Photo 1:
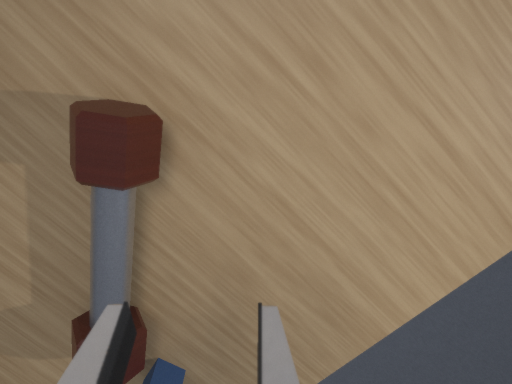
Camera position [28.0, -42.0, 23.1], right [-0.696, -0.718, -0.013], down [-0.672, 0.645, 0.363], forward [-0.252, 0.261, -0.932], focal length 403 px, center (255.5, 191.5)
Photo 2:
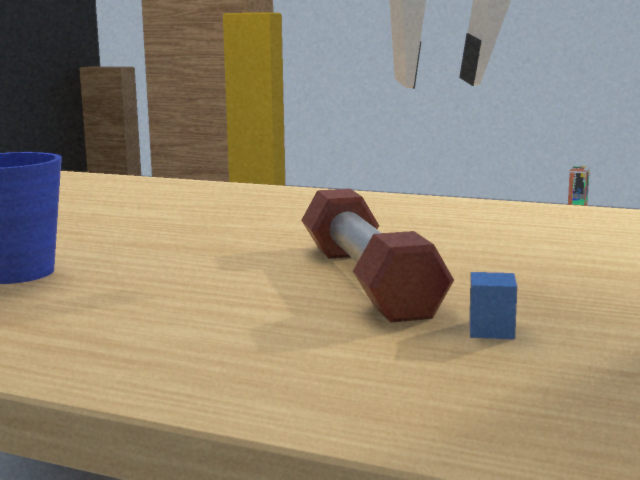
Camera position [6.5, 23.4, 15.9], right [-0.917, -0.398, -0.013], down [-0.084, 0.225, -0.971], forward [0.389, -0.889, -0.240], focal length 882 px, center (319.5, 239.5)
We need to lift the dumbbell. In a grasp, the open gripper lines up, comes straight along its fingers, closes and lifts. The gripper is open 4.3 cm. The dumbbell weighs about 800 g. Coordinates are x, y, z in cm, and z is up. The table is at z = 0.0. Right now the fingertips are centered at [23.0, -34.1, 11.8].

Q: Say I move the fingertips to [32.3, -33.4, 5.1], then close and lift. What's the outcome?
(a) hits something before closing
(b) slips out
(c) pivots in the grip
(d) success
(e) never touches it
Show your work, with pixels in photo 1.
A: Open fingertips: [5, 104] and [102, 104]
Their height above the table: 5.1 cm
Way in: clear.
Between the pads: nothing. They close 0.9 cm short of it.
Answer: e

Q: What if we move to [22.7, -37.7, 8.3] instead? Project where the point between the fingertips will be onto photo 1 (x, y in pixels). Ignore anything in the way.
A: [275, 214]

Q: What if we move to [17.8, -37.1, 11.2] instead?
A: [357, 344]

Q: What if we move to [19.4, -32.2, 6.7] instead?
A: [238, 315]
